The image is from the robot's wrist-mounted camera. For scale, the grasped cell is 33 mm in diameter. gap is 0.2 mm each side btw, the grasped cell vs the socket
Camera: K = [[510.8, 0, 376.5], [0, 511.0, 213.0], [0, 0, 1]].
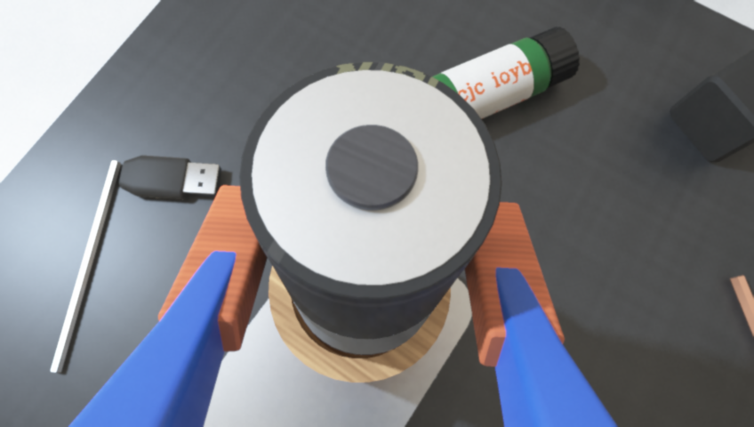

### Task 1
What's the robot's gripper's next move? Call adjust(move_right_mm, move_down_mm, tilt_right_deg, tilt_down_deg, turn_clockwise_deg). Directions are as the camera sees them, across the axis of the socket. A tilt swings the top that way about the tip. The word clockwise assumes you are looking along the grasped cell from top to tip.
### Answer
adjust(-1.2, 0.5, -1, 5, 0)

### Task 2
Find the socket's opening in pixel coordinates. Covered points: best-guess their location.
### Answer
(360, 286)

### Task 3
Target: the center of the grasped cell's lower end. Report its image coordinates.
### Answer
(365, 283)

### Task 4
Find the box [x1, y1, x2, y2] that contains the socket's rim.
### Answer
[290, 219, 429, 358]

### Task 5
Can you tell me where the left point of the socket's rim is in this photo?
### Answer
(290, 286)

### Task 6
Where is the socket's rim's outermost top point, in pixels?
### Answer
(360, 219)

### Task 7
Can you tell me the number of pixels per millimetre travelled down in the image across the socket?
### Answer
4.2

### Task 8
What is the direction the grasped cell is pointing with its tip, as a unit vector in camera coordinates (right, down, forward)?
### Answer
[-0.04, 0.36, 0.93]

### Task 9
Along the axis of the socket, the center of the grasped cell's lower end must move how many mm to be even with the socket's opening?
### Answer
Hard to tell when looking along the axis: about 0 to 6 mm. A look from the side would settle it.
